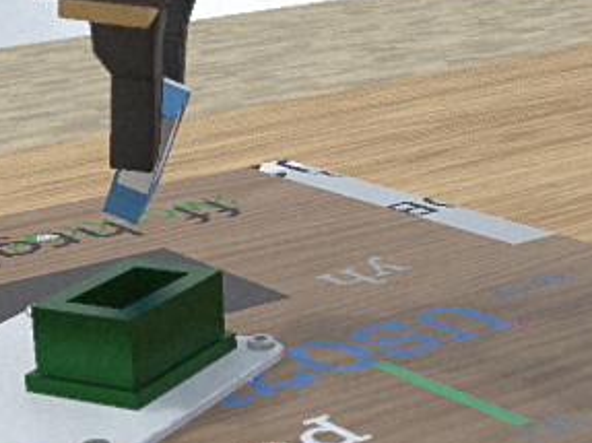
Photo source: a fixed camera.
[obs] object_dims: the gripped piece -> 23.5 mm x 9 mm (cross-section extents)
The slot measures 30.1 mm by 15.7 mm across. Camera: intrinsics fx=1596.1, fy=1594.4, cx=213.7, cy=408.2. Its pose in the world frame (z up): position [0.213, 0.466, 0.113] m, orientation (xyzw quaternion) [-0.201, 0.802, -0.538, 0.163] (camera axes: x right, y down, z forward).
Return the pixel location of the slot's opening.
[128, 287]
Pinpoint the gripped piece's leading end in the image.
[129, 200]
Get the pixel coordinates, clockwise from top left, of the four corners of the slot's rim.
[63, 301], [135, 266], [191, 272], [121, 310]
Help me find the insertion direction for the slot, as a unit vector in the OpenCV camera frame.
[0.05, 0.93, 0.37]
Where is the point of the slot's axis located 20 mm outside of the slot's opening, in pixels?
[122, 202]
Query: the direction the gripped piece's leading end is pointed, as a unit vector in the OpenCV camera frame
[-0.33, 0.79, 0.52]
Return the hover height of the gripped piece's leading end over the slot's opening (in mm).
10.7 mm
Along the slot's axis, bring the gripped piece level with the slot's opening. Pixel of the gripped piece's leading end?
[132, 242]
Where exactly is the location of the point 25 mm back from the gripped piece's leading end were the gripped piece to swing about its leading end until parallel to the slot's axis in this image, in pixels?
[122, 101]
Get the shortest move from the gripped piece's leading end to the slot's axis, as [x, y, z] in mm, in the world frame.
[-20.0, 32.8, 0.0]
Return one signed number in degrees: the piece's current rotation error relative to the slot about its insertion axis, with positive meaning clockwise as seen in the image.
-21
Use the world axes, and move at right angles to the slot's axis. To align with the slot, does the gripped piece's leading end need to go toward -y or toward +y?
+y
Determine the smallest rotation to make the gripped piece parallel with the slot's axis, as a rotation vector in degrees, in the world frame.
[-1, 25, 0]
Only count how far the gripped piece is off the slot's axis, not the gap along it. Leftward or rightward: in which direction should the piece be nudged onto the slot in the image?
Leftward
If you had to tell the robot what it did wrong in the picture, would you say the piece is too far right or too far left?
I'd say it's too far right.
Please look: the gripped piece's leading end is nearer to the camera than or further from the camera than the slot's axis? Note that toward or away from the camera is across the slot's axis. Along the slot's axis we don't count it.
Further
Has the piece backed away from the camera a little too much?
Yes
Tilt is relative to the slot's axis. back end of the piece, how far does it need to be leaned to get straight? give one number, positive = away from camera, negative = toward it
+13°
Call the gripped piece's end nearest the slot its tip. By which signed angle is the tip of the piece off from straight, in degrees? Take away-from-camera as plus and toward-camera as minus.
+13°
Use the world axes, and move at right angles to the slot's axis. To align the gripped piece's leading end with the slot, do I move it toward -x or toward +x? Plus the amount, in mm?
-x, 20.0 mm
